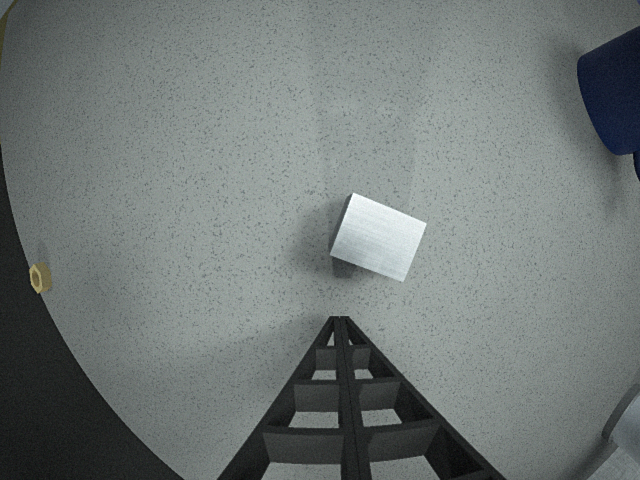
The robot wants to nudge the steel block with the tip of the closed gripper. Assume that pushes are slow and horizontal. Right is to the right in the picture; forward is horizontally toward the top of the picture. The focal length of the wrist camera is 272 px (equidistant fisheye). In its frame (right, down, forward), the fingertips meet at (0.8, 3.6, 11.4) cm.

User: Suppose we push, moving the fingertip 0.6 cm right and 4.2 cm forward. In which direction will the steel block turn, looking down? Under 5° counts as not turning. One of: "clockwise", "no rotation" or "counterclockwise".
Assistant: clockwise

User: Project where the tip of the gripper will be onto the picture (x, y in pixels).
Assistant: (353, 225)

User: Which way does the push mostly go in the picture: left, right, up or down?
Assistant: up

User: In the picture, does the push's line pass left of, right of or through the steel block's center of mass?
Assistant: Left of it

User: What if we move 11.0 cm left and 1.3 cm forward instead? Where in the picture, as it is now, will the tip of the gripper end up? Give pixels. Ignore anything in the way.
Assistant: (122, 283)
